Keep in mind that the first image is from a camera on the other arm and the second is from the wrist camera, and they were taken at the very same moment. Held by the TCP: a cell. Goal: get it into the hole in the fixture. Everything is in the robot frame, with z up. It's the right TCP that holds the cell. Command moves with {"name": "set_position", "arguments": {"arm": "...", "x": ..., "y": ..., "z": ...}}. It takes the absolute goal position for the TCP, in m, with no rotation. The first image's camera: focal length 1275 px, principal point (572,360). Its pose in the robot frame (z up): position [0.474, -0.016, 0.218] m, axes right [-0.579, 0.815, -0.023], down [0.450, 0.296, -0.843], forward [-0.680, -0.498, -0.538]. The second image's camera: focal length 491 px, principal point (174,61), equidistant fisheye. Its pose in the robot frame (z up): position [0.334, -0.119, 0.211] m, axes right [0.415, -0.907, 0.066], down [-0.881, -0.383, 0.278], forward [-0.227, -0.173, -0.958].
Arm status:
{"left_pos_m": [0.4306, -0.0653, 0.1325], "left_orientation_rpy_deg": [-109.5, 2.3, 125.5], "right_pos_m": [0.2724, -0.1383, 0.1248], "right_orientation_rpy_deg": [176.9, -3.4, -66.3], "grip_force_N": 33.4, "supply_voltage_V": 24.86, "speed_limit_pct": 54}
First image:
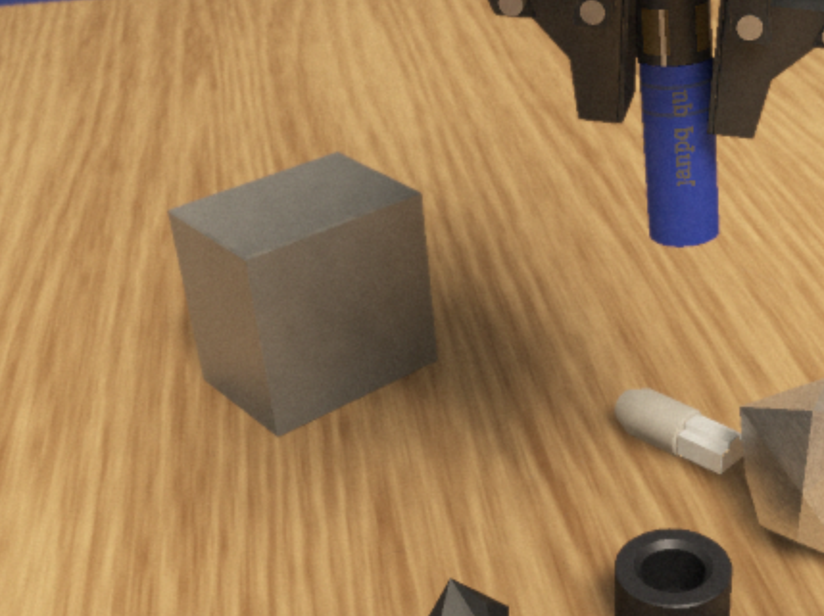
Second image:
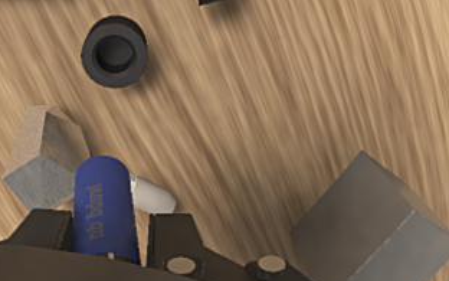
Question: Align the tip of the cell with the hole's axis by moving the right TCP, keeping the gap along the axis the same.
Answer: {"name": "set_position", "arguments": {"arm": "right", "x": 0.2813, "y": -0.1336, "z": 0.1248}}
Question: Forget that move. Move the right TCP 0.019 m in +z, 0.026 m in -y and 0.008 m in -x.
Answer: {"name": "set_position", "arguments": {"arm": "right", "x": 0.2644, "y": -0.1643, "z": 0.1438}}
